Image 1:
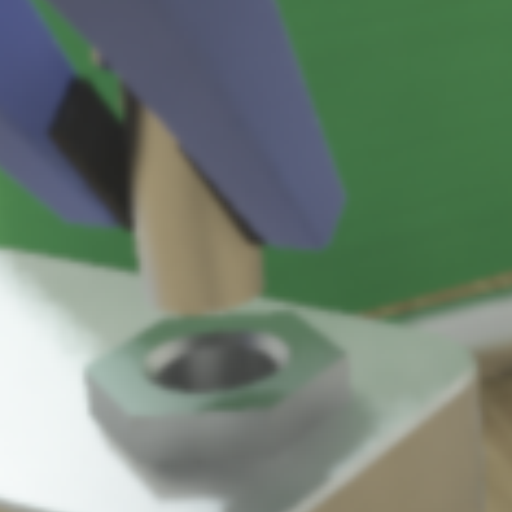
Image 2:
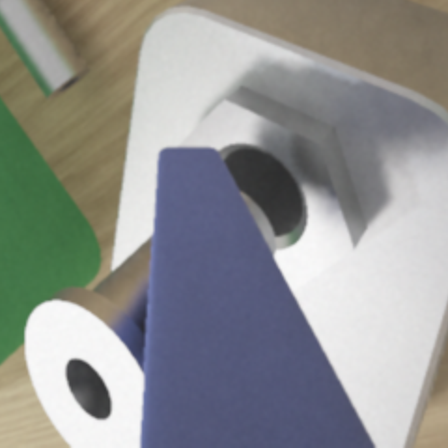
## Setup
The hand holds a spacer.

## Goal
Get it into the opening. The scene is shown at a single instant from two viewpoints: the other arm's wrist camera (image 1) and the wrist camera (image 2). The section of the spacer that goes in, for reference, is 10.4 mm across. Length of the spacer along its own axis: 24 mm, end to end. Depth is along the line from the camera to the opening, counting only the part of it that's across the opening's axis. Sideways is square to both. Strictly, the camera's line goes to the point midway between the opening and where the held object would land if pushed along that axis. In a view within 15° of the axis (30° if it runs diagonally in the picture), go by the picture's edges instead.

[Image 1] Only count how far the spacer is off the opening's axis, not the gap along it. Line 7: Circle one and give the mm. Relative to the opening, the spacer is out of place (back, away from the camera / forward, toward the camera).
Forward, toward the camera, 0.6 mm
